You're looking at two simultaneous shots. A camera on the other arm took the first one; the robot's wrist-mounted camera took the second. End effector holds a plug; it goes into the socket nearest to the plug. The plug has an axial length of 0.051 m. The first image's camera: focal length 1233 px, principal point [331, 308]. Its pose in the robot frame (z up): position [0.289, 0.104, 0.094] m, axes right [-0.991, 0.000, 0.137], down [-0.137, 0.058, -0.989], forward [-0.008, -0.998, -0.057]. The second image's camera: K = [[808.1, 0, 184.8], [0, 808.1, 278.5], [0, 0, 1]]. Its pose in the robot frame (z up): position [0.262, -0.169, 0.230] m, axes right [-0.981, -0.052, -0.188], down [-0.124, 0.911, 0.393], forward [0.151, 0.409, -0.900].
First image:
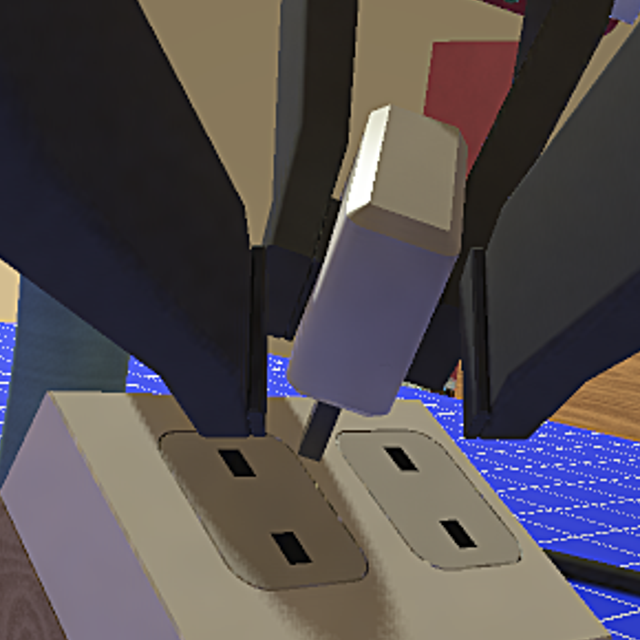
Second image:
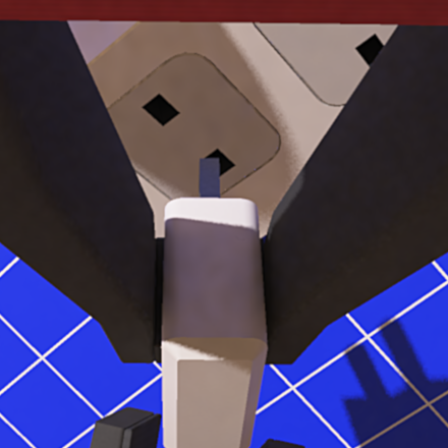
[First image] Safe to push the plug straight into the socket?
No. Swing the plug's tail end 7° right and 7° away from the camera, pivoting on its tip. Turn it 39° counterclockwise, as seen from its tail end. Then push it straight in.
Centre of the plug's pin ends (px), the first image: [319, 410]
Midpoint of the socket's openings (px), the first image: [263, 504]
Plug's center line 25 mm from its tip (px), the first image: [364, 297]
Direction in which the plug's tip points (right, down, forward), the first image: [-0.30, 0.79, 0.53]
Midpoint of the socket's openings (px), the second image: [190, 137]
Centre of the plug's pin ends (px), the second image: [206, 203]
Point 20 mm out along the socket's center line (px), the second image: [204, 192]
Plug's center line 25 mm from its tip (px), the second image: [208, 296]
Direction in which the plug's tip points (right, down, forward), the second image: [0.00, -0.80, 0.60]
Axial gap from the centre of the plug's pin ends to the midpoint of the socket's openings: 23.2 mm
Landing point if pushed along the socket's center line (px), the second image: [190, 138]
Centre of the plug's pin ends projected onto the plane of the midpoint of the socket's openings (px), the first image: [262, 504]
